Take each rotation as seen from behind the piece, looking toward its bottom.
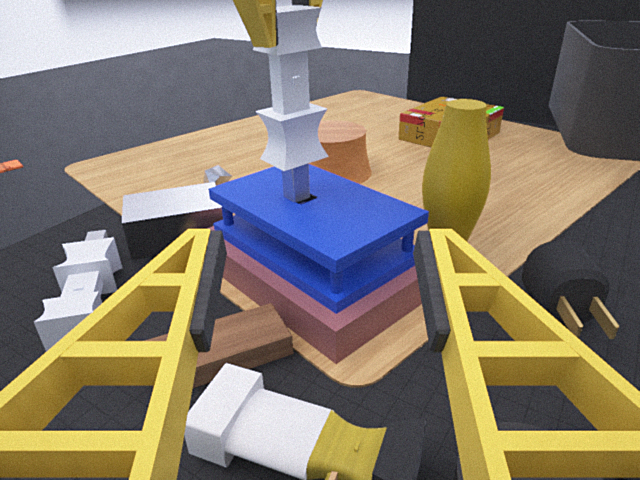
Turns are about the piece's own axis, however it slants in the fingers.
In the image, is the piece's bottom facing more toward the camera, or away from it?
away

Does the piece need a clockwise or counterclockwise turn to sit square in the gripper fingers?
counterclockwise

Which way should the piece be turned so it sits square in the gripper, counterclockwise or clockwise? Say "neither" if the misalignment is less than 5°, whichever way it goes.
counterclockwise
